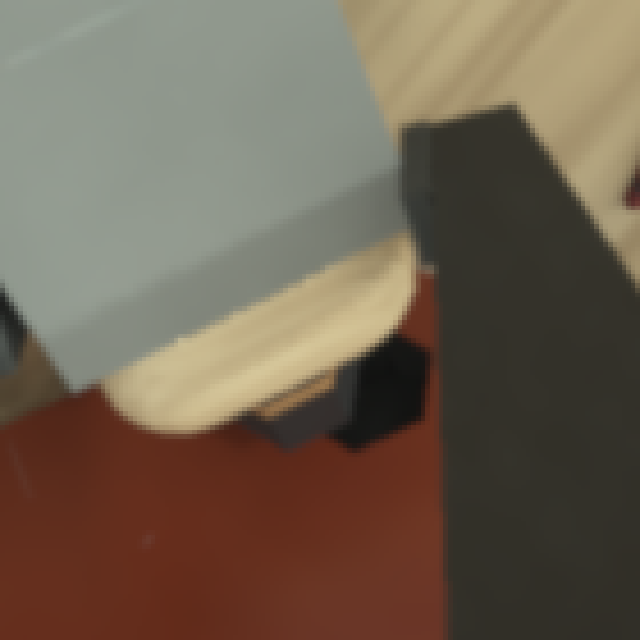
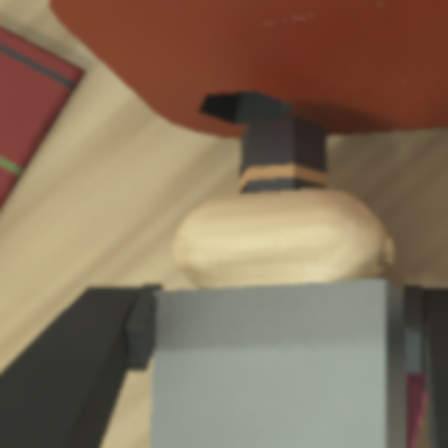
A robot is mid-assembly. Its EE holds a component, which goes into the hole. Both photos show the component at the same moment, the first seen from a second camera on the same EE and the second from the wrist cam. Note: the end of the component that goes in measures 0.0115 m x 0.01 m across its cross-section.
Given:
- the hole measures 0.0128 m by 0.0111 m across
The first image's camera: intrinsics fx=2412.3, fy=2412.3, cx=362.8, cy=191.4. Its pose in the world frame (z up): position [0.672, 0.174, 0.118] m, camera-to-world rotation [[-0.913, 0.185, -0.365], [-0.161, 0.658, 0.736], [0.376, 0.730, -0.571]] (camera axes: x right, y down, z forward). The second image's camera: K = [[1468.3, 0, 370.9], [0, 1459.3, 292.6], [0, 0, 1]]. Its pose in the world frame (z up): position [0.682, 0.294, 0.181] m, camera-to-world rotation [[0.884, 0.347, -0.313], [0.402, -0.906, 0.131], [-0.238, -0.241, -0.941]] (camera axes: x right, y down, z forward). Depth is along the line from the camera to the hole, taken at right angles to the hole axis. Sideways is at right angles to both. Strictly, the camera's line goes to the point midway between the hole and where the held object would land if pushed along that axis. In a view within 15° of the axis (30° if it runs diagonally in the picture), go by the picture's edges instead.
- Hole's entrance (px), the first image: (363, 384)
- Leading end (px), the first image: (298, 393)
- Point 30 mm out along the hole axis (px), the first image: (276, 195)
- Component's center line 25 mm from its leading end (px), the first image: (212, 229)
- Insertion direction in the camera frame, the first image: [0.21, 0.53, 0.82]
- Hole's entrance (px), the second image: (245, 108)
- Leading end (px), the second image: (283, 129)
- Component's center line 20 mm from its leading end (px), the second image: (281, 283)
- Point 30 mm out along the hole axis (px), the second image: (235, 336)
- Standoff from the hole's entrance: 3 mm
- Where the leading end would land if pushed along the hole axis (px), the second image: (284, 105)
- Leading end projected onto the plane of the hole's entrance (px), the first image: (307, 410)

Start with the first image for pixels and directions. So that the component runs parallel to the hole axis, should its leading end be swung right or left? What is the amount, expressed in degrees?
0 degrees

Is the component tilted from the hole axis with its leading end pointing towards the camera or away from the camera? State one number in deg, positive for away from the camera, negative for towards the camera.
-2

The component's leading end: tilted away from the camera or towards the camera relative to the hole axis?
Towards

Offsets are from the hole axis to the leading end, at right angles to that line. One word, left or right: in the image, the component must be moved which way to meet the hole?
right
